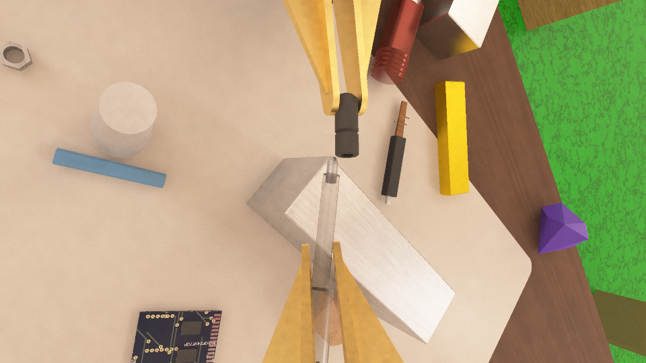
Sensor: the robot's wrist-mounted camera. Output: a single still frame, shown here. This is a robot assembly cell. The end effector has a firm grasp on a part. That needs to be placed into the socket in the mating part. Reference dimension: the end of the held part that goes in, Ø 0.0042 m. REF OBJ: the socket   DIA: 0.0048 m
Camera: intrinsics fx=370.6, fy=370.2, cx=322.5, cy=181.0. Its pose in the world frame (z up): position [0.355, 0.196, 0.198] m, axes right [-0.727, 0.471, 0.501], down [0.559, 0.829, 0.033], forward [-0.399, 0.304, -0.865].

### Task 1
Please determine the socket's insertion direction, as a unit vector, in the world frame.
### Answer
[-0.62, -0.76, -0.20]
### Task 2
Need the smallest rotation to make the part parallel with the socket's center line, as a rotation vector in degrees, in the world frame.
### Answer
[3, -3, 5]
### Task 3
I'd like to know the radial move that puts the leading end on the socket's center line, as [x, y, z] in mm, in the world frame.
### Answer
[-3.3, 1.6, 4.1]
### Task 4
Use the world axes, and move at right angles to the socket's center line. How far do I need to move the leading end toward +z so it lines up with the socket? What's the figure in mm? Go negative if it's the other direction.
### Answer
4.1
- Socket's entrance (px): (347, 155)
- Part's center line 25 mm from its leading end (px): (326, 222)
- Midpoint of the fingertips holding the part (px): (321, 248)
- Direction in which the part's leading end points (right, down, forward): [0.10, -0.98, 0.17]
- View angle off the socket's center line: 75.2 deg
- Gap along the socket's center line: 0.3 mm
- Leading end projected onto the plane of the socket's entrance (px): (333, 156)
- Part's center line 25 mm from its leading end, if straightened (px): (333, 222)
